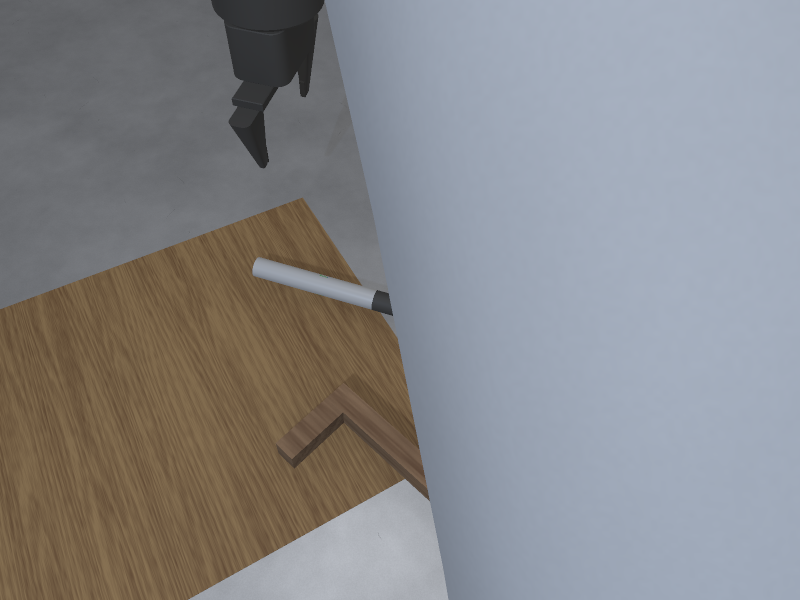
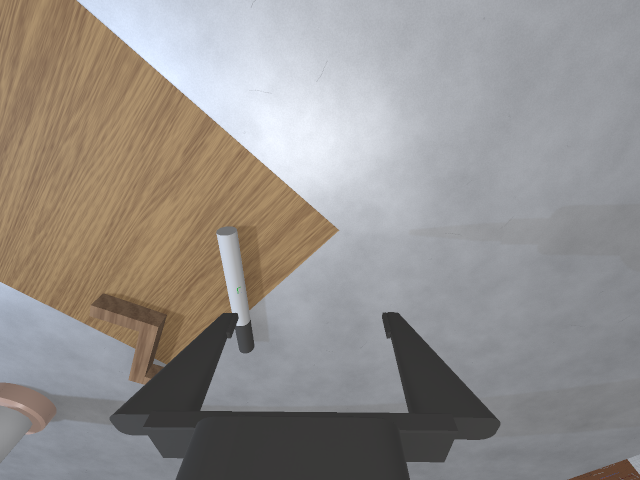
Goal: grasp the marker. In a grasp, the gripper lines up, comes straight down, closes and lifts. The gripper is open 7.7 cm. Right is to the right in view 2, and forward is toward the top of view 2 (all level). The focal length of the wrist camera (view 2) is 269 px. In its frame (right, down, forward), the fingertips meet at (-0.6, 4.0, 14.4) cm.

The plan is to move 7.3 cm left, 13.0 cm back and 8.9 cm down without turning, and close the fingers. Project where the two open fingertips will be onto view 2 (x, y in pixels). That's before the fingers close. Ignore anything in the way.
(212, 341) and (284, 341)

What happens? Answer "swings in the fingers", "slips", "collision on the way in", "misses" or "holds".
holds
